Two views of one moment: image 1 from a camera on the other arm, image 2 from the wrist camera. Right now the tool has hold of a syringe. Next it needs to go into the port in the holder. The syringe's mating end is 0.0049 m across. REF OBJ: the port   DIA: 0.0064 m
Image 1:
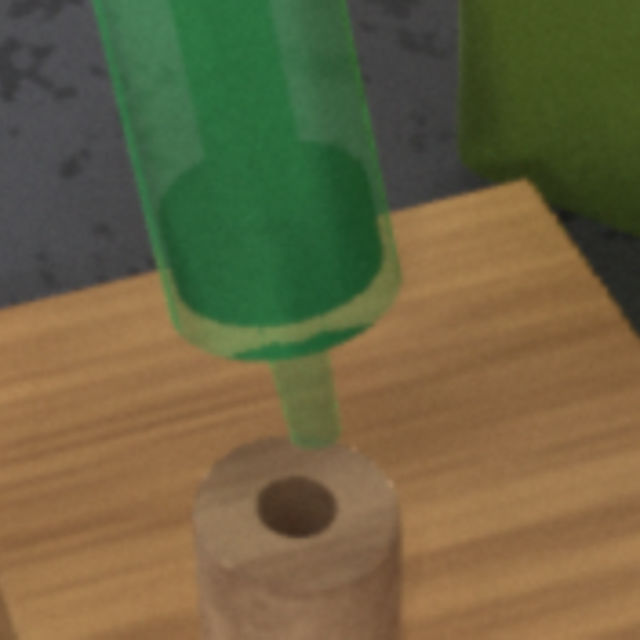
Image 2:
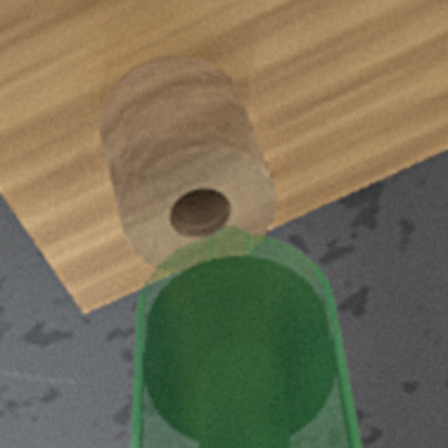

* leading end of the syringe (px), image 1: (316, 433)
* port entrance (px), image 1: (296, 507)
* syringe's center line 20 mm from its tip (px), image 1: (267, 215)
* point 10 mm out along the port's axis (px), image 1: (293, 414)
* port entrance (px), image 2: (200, 213)
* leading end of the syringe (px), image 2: (230, 243)
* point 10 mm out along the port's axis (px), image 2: (220, 276)
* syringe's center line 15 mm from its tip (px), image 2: (236, 330)
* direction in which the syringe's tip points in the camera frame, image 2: [0.01, -0.55, 0.84]
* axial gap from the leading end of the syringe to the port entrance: 7 mm
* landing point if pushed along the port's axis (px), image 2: (216, 201)
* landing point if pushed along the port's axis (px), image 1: (318, 495)

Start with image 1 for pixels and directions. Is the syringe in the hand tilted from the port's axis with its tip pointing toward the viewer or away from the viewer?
toward

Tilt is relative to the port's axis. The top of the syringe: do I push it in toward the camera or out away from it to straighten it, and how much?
In toward the camera, 9 degrees

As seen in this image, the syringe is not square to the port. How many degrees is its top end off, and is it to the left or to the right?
9 degrees, to the left

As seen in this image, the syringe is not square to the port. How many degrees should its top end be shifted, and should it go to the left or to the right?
9 degrees, to the right

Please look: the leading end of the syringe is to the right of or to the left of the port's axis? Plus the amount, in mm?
right, 2 mm

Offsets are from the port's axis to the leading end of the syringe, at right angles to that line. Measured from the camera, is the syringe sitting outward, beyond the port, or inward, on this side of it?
Outward

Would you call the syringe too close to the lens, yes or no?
No

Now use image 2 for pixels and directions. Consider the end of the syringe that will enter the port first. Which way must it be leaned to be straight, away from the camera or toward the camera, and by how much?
Toward the camera, 11°
